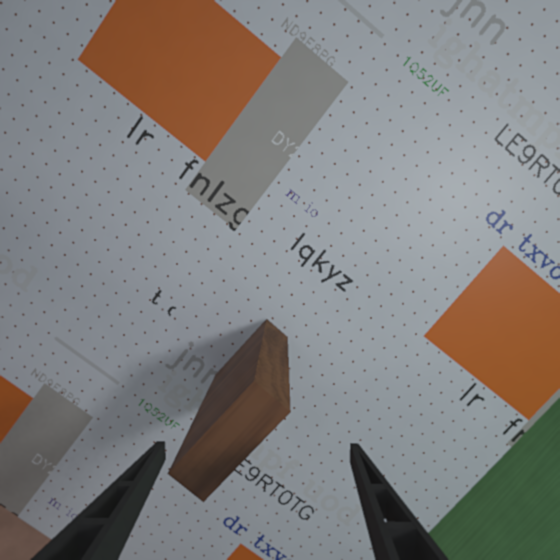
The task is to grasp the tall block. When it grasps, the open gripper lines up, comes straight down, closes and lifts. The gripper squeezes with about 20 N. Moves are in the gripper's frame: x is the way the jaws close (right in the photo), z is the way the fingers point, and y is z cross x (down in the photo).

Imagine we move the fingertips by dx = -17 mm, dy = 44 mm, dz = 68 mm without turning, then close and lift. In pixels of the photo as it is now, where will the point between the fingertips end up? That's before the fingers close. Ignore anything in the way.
(237, 446)

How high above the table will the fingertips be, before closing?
72 mm

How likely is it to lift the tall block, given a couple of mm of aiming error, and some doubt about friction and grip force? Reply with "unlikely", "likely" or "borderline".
unlikely

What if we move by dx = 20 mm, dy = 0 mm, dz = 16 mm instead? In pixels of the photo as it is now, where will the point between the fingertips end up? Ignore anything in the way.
(305, 427)

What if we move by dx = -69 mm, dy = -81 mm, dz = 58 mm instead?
(133, 239)

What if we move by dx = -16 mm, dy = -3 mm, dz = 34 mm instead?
(230, 401)

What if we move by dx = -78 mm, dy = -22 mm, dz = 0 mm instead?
(54, 397)

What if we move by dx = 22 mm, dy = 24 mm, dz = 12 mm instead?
(310, 483)

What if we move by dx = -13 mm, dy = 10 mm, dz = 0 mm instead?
(225, 474)

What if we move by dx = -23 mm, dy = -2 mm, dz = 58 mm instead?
(224, 381)

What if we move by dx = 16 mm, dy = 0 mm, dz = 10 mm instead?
(297, 436)
